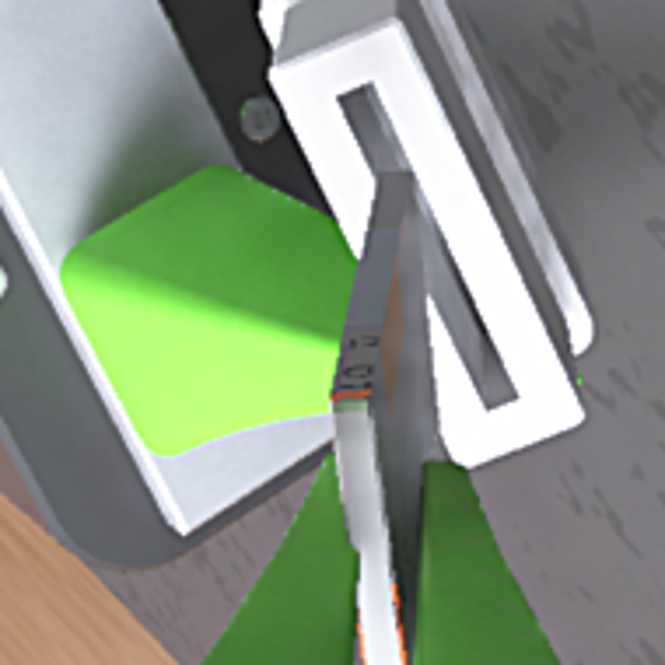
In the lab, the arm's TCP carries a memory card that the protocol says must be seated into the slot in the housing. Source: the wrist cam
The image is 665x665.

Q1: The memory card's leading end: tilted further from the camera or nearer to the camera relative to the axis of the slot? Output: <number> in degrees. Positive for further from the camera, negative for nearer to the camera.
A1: 0
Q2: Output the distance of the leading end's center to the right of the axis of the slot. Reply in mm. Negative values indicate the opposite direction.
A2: -0.8
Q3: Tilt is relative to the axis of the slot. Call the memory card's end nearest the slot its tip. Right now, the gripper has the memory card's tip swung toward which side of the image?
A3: Right
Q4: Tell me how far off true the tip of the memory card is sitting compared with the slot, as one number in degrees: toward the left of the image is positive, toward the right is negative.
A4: -3°
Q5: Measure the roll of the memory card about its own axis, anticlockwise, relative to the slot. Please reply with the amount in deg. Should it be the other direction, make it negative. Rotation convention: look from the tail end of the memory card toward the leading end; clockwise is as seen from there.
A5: -17
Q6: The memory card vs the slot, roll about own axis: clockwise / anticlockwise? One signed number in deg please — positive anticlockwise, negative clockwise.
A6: -17
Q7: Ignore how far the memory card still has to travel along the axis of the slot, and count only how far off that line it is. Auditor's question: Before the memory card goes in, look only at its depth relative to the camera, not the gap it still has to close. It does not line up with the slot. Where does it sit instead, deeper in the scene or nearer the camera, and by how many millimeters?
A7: Deeper in the scene, 3.0 mm
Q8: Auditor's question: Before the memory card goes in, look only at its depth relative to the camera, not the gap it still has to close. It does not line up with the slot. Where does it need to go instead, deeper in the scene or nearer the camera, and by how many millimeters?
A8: Nearer the camera, 3.0 mm
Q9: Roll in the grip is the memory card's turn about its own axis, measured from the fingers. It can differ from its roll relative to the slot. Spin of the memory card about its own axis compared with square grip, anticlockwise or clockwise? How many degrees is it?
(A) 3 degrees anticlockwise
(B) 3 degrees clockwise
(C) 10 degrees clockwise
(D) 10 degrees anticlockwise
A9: D
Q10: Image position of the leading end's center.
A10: (416, 348)
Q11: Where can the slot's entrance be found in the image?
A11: (430, 251)
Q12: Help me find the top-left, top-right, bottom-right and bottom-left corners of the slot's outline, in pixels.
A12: (333, 96), (372, 79), (523, 399), (485, 414)
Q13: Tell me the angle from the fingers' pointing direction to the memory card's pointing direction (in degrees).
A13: 3 degrees
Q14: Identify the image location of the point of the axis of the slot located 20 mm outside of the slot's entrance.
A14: (430, 381)
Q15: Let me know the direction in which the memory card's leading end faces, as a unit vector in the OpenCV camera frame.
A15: [0.07, -0.32, 0.95]
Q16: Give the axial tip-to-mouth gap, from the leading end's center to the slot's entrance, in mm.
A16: 8.8 mm
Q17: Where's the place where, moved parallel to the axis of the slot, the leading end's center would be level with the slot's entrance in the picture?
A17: (417, 293)
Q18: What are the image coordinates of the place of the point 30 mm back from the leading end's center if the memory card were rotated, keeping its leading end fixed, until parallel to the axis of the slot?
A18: (414, 591)
